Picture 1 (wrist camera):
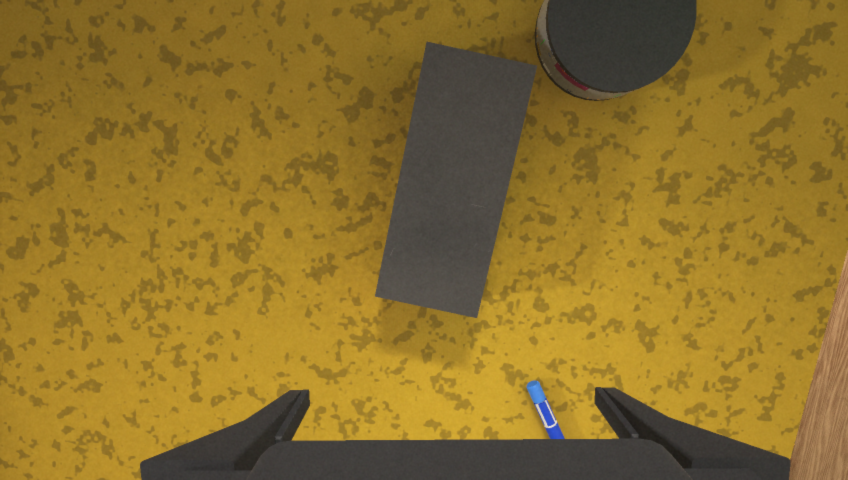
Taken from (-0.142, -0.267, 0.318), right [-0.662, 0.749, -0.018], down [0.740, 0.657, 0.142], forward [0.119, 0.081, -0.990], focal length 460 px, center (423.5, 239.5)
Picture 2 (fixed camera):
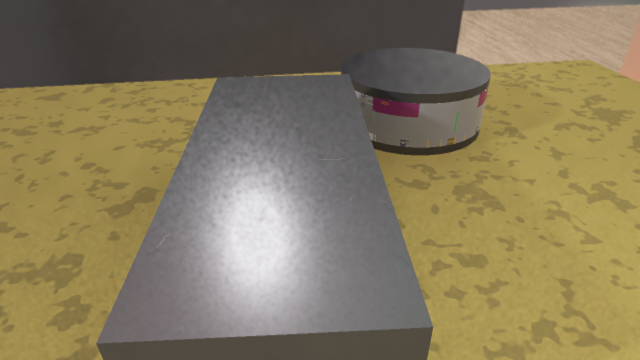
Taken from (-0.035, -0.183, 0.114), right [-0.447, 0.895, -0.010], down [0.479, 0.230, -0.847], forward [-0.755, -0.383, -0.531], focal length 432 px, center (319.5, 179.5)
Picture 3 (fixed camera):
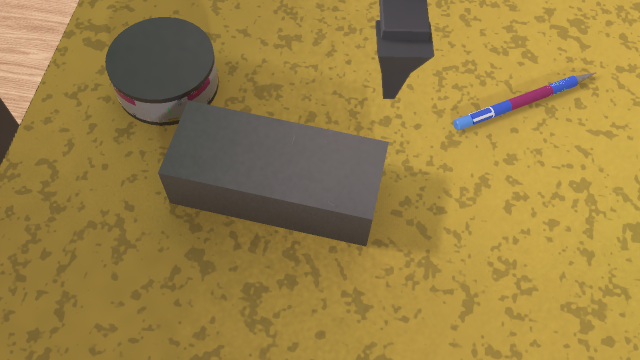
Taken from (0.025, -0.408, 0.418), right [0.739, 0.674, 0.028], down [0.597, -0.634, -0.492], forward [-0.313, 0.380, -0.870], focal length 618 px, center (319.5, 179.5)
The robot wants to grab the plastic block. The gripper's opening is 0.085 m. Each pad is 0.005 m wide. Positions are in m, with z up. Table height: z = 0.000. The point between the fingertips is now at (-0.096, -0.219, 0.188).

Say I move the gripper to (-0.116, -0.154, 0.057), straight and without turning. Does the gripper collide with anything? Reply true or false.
false

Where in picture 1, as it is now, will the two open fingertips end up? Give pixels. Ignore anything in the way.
(475, 336) and (620, 334)

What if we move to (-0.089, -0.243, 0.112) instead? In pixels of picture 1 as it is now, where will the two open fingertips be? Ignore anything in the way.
(303, 296) and (488, 294)

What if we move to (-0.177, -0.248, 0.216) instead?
(412, 114) and (815, 106)

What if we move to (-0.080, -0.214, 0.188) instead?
(288, 445) and (567, 444)

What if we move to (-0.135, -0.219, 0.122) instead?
(406, 261) and (604, 258)

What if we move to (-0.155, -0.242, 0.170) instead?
(386, 196) and (655, 192)

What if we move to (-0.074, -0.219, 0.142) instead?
(305, 380) and (515, 379)

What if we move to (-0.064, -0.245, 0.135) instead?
(248, 352) and (451, 350)
